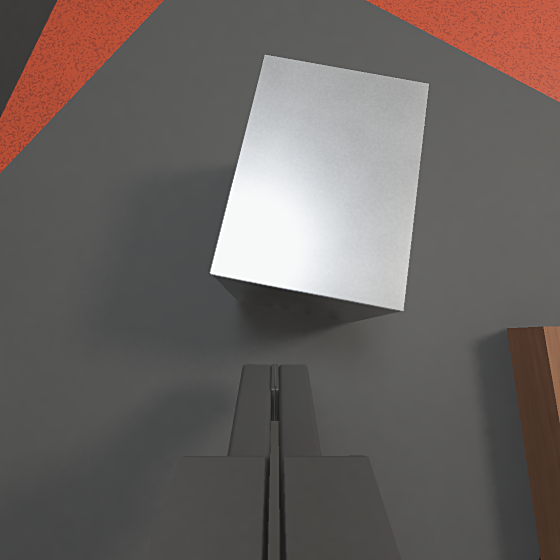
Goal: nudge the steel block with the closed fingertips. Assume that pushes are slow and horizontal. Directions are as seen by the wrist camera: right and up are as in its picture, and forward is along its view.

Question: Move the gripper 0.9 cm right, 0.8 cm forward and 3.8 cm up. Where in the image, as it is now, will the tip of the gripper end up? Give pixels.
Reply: (296, 284)

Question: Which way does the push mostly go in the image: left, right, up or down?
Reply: up

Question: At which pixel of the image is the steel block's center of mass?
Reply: (315, 212)

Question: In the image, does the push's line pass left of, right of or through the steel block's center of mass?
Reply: Through it

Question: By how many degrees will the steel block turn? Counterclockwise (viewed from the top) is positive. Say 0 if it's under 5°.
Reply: 0

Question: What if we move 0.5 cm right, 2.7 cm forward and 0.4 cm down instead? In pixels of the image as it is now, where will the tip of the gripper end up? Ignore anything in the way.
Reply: (286, 367)

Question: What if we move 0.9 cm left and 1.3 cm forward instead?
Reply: (255, 368)

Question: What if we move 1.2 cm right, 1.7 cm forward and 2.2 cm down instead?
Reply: (302, 412)

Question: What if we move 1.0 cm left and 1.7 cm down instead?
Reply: (250, 419)

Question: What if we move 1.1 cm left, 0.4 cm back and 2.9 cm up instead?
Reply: (247, 308)

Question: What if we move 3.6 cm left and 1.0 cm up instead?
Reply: (187, 353)
